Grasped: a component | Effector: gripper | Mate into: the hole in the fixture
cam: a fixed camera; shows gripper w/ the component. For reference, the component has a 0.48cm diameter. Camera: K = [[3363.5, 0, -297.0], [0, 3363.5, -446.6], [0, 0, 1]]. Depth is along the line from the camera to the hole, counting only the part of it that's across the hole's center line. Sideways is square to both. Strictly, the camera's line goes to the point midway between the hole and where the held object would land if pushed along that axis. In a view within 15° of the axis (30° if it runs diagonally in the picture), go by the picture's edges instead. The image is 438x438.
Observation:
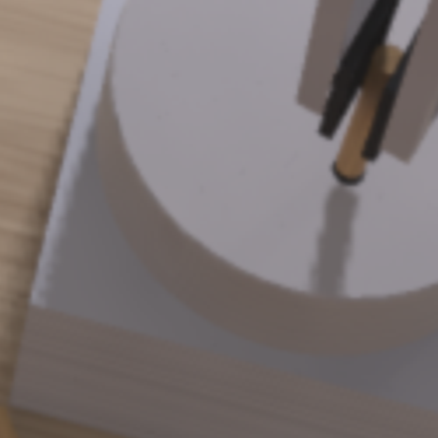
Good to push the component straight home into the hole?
Yes. It's lined up and straight, so guide it straight in.
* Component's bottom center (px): [350, 163]
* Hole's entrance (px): [348, 169]
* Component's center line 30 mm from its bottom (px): [381, 81]
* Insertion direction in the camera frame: [0.00, 0.56, 0.83]
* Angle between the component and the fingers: 5 degrees
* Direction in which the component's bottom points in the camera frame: [0.00, 0.56, 0.83]
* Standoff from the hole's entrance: 3 mm
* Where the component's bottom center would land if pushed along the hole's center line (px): [348, 169]
